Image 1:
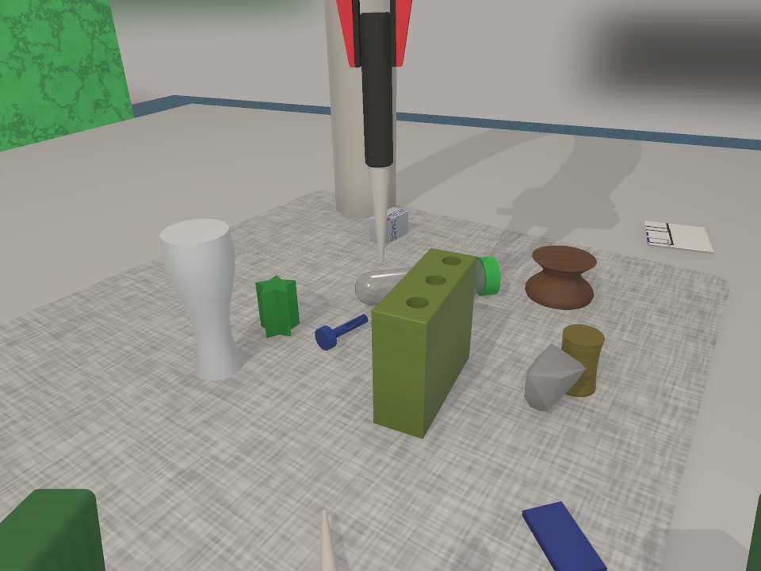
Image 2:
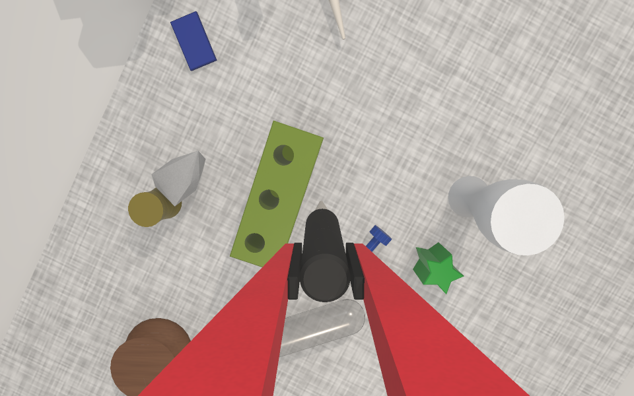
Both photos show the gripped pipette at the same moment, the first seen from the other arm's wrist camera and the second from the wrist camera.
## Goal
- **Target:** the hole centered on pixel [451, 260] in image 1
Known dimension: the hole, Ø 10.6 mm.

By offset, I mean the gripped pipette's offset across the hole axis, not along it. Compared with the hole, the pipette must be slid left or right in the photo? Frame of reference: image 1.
Right

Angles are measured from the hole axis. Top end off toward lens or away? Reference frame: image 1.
away

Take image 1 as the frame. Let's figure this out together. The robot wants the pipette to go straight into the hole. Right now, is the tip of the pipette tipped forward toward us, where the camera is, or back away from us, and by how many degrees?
Forward toward us, 2 degrees.

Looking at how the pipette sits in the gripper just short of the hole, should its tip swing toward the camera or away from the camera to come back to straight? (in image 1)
Its tip should swing 2° away from the camera.

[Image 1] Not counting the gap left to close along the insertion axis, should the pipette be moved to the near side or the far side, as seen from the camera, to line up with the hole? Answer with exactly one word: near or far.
far

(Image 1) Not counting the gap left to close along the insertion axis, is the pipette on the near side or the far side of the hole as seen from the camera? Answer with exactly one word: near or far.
near
